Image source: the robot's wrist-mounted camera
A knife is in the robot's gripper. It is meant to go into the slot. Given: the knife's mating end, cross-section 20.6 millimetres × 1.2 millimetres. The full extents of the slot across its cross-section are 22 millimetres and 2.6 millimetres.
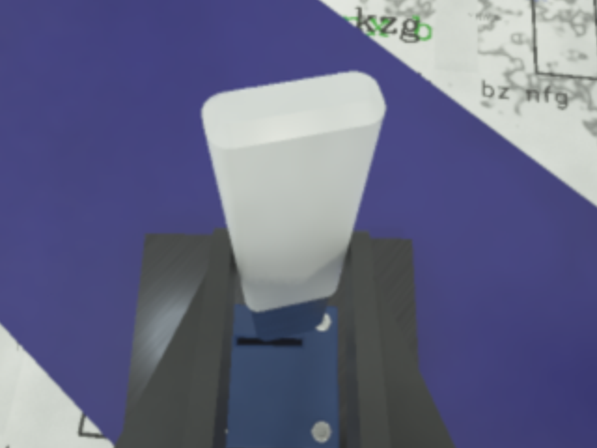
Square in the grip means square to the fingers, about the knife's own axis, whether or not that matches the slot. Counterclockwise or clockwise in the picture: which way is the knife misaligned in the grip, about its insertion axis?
counterclockwise
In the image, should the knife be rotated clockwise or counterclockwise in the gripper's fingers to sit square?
clockwise
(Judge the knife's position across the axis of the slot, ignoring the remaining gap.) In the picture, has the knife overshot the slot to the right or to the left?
It has overshot to the right.
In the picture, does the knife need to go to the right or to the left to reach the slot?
It needs to go to the left.
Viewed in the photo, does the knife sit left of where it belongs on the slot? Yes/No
No
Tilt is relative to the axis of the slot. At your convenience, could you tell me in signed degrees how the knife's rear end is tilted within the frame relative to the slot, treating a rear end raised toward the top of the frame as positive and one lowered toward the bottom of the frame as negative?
+8°
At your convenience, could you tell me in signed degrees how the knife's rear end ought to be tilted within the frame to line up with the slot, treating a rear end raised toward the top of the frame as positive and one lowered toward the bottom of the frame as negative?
-8°
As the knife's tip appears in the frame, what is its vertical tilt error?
Tip tilted down
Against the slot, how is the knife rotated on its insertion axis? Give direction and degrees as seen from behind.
Anticlockwise 14°
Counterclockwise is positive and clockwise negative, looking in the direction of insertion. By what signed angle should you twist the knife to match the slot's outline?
-14°
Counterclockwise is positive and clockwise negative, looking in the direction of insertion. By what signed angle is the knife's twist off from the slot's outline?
+14°
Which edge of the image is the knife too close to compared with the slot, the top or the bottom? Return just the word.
top
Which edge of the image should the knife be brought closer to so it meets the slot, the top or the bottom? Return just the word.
bottom
